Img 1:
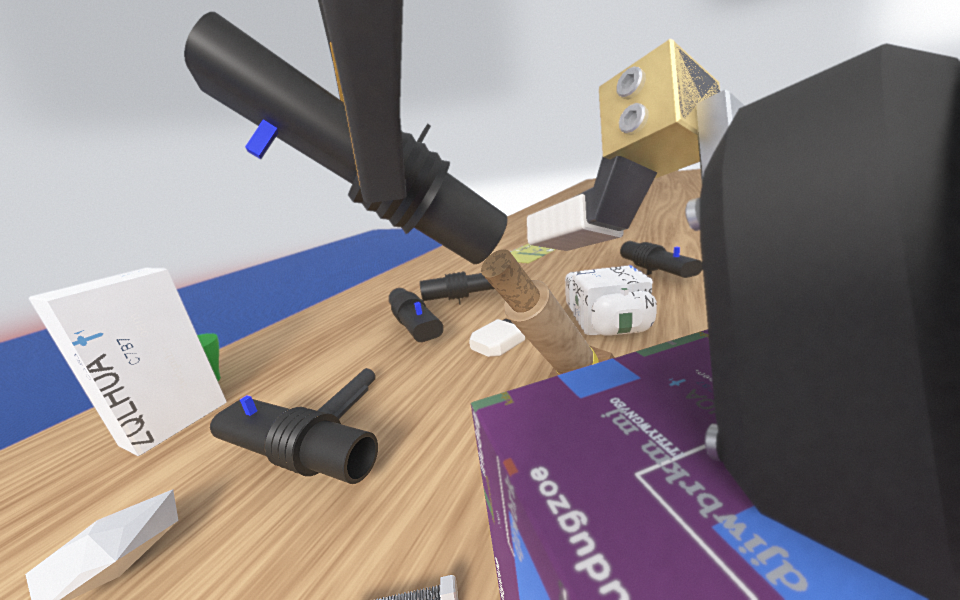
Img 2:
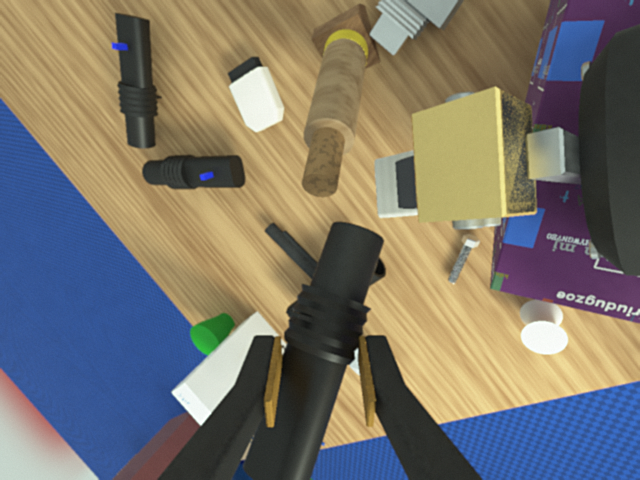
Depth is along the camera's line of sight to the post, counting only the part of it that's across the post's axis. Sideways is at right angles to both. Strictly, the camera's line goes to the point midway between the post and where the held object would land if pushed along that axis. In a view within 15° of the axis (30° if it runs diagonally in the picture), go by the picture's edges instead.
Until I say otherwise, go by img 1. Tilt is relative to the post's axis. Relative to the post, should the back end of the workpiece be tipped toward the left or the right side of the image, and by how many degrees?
Toward the right side, 18 degrees
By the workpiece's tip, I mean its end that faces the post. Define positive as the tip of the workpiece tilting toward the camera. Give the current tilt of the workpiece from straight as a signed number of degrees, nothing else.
13
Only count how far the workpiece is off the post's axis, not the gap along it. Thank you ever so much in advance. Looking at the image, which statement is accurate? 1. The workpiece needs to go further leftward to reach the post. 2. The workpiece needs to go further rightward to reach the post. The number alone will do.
1
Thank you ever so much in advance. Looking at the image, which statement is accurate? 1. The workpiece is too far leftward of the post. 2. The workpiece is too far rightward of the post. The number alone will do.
2
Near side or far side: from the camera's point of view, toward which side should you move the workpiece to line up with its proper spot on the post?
Far side
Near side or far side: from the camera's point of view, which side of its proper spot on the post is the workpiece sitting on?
Near side
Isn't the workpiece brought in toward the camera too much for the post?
Yes
